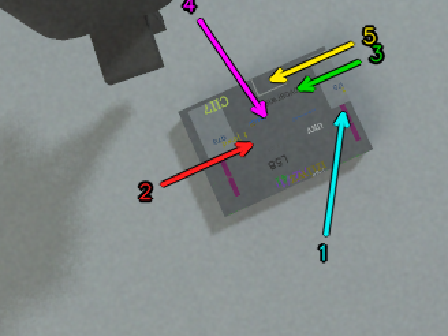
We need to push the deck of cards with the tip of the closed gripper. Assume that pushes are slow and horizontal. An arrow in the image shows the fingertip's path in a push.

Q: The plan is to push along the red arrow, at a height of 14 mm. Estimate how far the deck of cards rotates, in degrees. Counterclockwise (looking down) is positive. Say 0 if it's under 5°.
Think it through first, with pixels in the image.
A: The push goes from (162, 184) to (249, 144).
In the image, it goes mostly right.
The center of mass is at (275, 132).
The push's line passes through the center of mass.
Pushing right, through the center of mass, slides it with almost no turn.
Answer: 0
